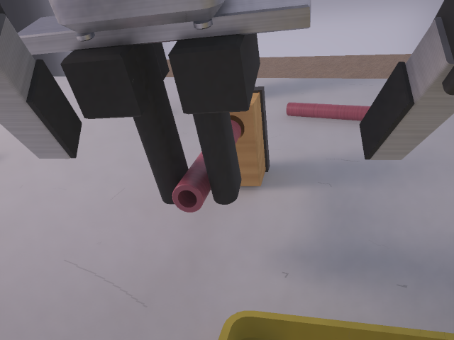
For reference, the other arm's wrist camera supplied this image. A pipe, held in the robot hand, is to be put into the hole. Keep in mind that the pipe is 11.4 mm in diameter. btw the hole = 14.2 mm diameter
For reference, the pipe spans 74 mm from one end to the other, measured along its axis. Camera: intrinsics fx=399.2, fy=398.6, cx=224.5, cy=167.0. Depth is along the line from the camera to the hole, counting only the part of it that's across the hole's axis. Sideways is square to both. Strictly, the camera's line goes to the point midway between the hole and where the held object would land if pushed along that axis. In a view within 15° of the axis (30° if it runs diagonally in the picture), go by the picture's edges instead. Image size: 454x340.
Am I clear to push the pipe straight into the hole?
Yes. It's lined up and straight, so slide it straight in.
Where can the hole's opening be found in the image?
(231, 128)
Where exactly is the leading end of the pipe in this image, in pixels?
(230, 130)
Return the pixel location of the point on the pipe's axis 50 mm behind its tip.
(205, 170)
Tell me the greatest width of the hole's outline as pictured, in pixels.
27 px
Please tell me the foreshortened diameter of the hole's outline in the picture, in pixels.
25 px
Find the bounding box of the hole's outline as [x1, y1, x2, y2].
[217, 115, 244, 140]
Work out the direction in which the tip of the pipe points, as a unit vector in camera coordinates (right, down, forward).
[0.22, -0.41, 0.89]
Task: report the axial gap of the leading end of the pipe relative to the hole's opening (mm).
2.6 mm
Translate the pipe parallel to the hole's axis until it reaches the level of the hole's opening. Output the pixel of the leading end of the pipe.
(231, 128)
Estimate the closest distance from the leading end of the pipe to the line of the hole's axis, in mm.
0.4 mm
